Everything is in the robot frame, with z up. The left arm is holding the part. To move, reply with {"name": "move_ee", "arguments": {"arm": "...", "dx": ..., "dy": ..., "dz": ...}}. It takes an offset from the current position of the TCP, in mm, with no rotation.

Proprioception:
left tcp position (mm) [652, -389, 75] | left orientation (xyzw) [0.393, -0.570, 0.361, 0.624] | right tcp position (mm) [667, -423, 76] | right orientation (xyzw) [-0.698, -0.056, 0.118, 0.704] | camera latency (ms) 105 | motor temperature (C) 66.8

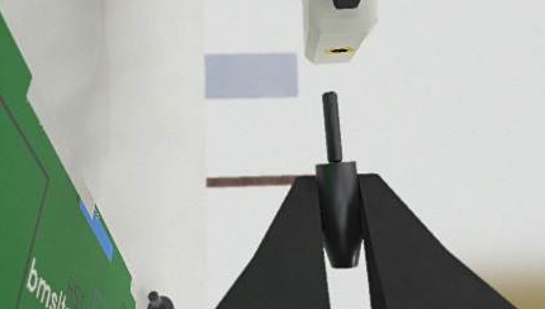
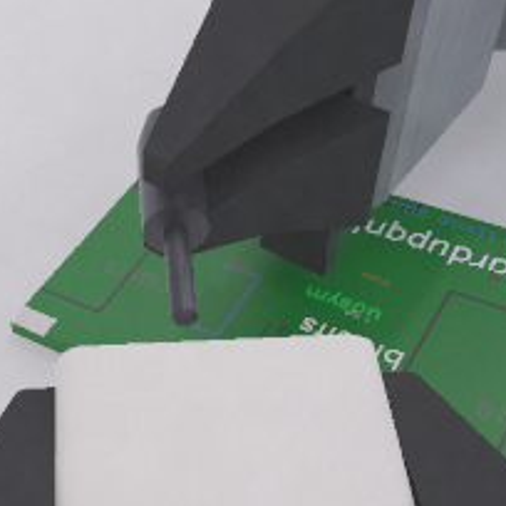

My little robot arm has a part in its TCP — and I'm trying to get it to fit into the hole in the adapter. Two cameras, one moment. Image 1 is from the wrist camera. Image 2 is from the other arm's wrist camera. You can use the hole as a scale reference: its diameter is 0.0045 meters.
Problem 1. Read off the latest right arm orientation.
[-0.698, -0.056, 0.118, 0.704]
